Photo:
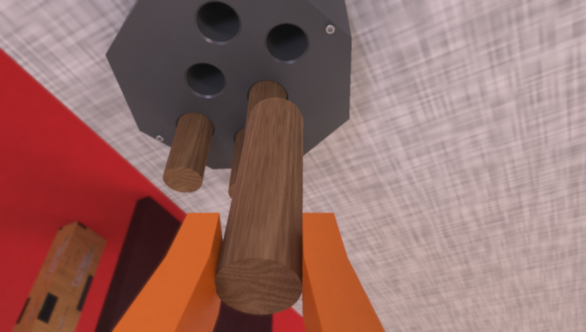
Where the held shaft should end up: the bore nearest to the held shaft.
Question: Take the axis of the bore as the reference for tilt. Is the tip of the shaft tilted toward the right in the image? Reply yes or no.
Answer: yes

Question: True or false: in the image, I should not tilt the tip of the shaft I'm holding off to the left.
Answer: False

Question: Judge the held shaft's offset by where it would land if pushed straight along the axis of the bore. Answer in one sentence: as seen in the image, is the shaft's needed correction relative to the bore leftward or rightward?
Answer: Its needed correction is rightward.

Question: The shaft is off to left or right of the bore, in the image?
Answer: Left

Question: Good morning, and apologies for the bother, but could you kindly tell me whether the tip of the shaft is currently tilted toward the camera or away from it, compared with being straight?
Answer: Away

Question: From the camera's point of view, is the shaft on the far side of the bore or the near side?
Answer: The near side

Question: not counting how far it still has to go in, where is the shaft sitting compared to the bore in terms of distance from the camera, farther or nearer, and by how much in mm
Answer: nearer, 7.0 mm
